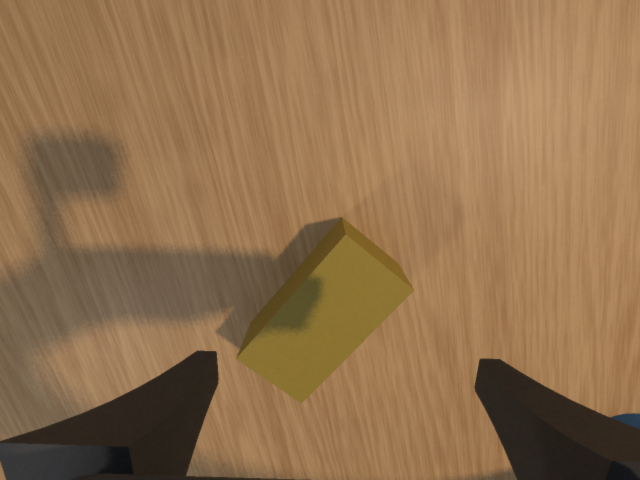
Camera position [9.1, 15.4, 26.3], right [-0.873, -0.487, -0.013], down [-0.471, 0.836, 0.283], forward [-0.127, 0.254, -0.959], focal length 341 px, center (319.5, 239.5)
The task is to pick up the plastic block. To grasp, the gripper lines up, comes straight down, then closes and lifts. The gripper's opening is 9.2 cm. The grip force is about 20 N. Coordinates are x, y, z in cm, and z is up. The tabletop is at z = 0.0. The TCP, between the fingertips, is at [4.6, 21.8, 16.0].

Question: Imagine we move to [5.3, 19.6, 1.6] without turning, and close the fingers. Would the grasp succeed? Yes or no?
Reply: No

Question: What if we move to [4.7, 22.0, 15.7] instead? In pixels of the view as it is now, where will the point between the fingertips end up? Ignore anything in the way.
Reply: [341, 368]

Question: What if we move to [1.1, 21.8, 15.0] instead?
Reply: [420, 389]

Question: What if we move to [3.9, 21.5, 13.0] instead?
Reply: [359, 327]

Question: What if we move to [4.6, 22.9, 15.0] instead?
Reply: [331, 375]
